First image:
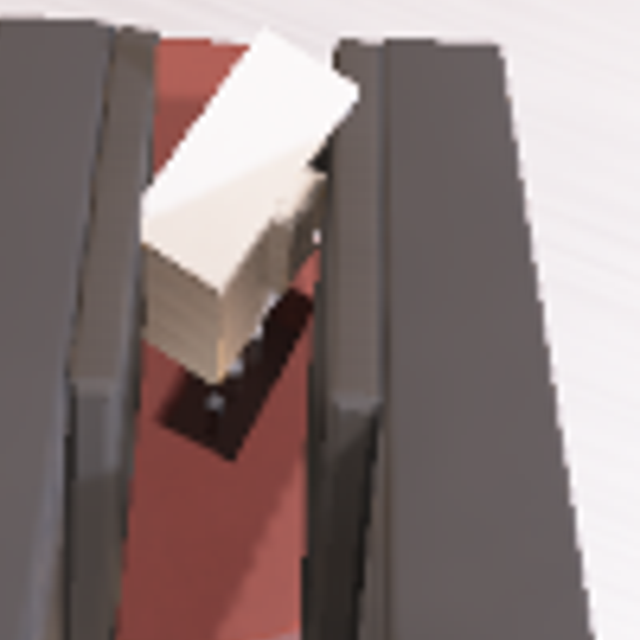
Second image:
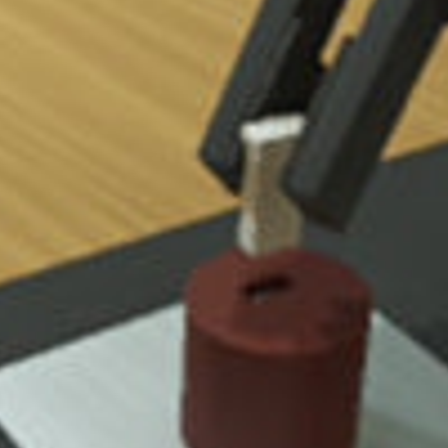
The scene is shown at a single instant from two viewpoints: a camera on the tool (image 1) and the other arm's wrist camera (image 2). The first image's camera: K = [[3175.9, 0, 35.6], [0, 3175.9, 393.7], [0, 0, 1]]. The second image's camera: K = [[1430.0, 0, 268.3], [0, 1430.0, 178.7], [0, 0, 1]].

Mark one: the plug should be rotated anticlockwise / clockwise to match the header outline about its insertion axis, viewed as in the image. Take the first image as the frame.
anticlockwise

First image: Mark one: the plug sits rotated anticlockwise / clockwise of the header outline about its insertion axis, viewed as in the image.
clockwise

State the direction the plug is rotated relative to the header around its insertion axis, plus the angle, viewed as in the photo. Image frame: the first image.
clockwise, 6°

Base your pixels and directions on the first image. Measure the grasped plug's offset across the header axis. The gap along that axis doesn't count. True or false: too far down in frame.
False

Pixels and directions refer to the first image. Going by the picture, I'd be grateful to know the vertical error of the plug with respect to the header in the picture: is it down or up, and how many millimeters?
Up, 2 mm

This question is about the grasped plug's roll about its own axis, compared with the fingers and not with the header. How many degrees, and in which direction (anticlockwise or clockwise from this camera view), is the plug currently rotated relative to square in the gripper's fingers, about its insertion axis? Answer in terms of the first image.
30°, clockwise

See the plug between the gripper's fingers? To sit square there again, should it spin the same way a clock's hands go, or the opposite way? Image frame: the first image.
It should spin the opposite way to a clock's hands, by 30°.
